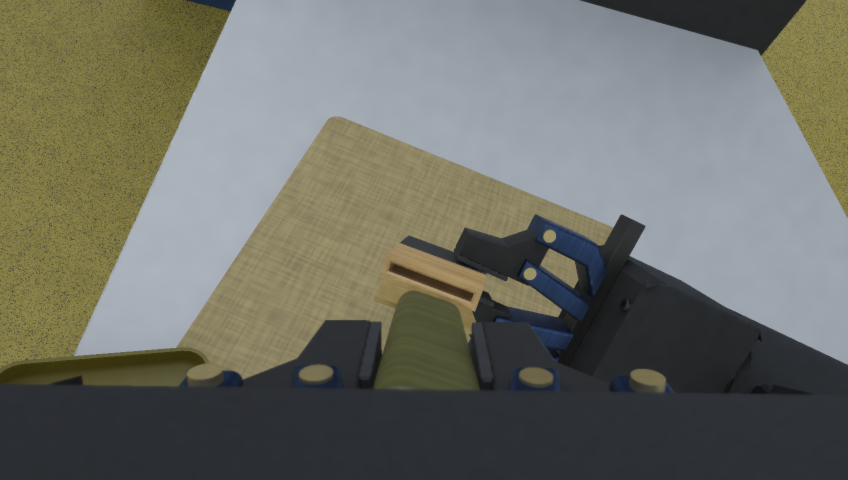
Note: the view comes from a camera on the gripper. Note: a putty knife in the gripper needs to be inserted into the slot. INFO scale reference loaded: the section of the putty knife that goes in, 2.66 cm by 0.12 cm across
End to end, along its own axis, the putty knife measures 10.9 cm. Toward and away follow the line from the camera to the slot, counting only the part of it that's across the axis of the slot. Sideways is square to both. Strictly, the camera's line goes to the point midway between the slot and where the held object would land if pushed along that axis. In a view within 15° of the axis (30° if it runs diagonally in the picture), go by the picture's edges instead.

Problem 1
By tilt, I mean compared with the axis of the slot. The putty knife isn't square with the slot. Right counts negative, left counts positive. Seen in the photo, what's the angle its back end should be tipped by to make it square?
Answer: 5°
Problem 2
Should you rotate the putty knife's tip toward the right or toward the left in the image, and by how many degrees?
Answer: Toward the right, 5°
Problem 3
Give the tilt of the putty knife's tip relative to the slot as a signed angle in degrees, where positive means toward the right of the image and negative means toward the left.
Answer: -5°
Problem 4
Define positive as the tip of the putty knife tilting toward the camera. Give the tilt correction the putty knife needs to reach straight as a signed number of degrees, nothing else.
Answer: 8
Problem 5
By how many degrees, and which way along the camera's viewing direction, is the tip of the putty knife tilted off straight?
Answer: 8° away from the camera
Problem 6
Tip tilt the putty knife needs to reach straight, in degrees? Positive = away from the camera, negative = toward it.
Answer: -8°
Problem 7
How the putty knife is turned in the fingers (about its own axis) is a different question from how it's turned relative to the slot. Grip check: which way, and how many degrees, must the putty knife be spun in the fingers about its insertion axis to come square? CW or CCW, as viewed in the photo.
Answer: CCW 18°
